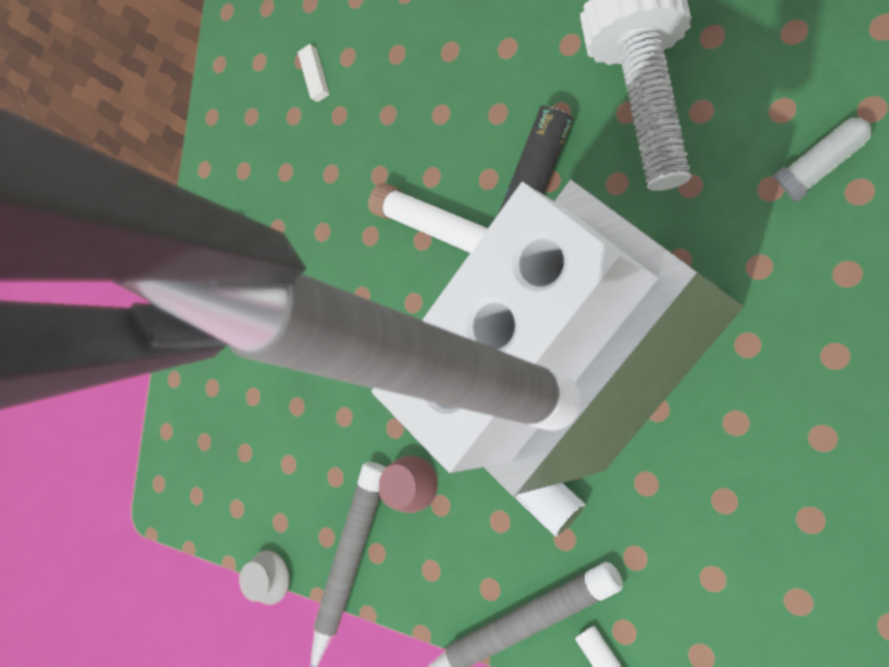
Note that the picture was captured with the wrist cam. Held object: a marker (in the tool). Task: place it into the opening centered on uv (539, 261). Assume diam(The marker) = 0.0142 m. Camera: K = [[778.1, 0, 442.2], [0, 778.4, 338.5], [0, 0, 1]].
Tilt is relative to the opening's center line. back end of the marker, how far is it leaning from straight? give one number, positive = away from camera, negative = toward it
+7°
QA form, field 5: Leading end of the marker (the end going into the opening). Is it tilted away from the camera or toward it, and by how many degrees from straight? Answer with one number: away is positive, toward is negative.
-7°
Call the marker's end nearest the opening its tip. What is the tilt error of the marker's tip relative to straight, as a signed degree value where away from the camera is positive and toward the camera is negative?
-7°
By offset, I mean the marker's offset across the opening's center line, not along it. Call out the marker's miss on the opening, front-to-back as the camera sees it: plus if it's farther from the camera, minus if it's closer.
-27.0 mm
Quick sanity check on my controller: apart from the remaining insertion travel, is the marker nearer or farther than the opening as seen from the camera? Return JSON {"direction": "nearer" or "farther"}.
{"direction": "nearer"}
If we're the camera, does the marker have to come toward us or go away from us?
away from us
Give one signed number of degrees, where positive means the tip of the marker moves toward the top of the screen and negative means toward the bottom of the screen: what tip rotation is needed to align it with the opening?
6
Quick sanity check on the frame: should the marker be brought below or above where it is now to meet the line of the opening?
Above
